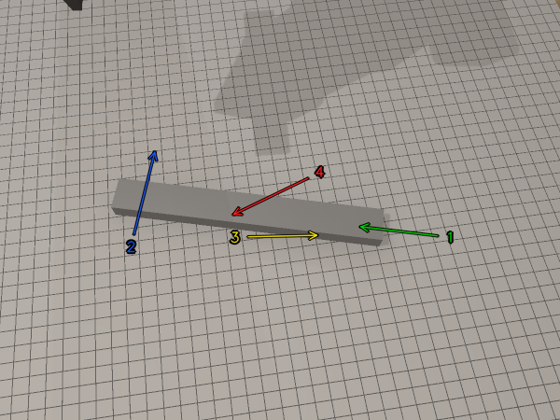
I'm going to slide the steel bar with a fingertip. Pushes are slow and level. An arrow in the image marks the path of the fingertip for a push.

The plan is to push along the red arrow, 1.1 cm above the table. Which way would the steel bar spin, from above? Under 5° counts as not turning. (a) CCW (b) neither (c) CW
b
